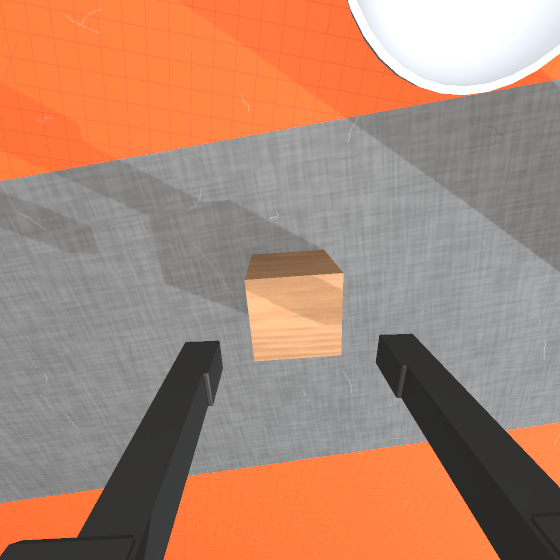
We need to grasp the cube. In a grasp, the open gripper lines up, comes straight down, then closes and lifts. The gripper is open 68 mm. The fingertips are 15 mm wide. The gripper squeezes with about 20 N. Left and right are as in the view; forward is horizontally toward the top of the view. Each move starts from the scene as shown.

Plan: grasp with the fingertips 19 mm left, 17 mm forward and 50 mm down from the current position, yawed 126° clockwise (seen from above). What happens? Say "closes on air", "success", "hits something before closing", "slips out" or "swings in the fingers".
slips out

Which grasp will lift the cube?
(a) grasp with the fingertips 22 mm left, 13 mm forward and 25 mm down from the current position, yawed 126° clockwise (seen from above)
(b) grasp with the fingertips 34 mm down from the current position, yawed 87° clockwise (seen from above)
(b)

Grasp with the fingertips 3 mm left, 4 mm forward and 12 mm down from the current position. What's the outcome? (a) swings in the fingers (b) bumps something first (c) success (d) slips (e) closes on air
e

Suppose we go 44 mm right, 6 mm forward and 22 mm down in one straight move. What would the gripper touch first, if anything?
The cube

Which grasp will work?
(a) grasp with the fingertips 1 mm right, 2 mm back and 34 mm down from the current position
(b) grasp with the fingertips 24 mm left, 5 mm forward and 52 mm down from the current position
(a)

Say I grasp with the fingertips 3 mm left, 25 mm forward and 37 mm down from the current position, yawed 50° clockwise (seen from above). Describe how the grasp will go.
A finger hits the cube on the way in.

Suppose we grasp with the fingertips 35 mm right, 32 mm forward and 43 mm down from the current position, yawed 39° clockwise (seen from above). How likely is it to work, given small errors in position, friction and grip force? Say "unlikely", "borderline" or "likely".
unlikely

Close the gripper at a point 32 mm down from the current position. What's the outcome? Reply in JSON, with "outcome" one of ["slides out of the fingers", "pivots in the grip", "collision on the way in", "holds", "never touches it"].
{"outcome": "holds"}

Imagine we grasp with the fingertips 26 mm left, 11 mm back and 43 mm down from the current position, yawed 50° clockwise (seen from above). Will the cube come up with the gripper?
No.

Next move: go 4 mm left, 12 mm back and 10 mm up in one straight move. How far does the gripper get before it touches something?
All the way

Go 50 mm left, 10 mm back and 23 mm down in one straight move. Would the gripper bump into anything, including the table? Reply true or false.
true

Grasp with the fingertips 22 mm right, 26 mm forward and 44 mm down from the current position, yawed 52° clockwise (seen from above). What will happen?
It slips out as the fingers close.
